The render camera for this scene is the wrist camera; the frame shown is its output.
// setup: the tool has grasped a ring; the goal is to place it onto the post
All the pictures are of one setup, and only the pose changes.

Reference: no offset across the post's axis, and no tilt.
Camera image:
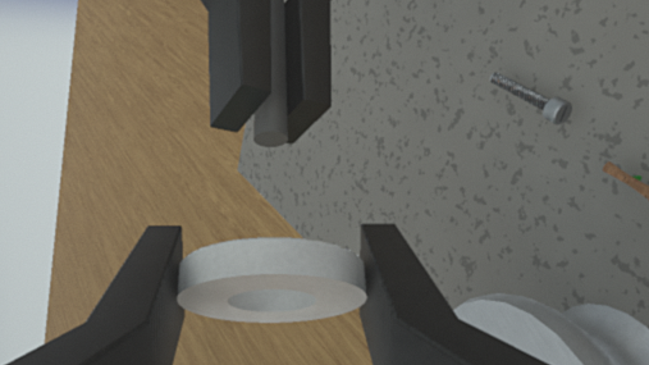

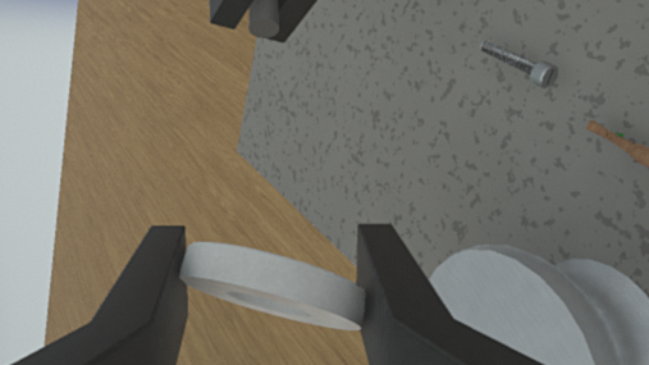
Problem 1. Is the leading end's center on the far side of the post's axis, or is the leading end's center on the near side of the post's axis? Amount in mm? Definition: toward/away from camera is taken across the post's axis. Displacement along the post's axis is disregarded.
Far side, 0.2 mm

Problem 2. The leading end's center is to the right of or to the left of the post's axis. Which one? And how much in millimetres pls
Right, 1.9 mm

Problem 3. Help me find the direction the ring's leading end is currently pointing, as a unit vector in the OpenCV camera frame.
[0.25, -0.87, 0.42]

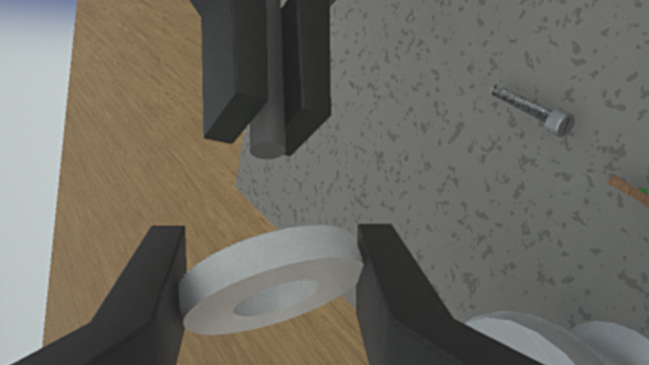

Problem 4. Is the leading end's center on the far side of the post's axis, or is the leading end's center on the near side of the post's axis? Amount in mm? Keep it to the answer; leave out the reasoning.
Far side, 5.0 mm

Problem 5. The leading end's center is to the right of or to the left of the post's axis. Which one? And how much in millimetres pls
Left, 0.2 mm

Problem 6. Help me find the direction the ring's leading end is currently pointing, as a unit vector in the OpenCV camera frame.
[-0.28, -0.78, 0.56]

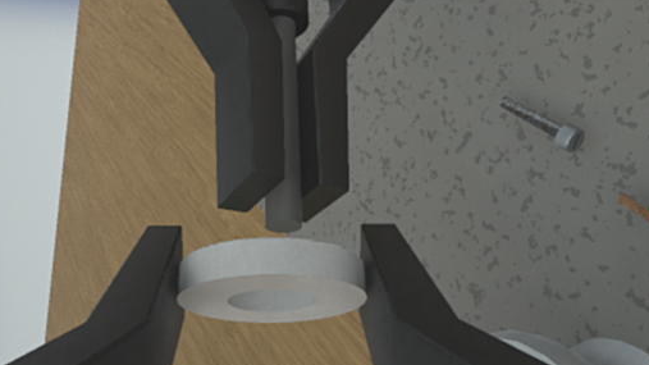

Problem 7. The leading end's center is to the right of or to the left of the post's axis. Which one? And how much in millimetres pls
Left, 2.0 mm

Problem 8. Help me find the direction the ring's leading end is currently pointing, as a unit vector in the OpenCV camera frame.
[-0.01, -0.83, 0.55]
